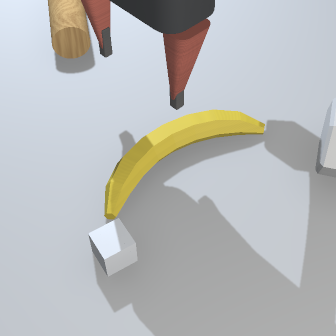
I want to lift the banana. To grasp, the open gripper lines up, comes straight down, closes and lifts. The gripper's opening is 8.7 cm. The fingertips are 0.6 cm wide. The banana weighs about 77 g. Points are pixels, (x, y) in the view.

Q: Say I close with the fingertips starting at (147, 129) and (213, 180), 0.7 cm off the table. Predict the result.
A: It's held firmly, and lifts cleanly.
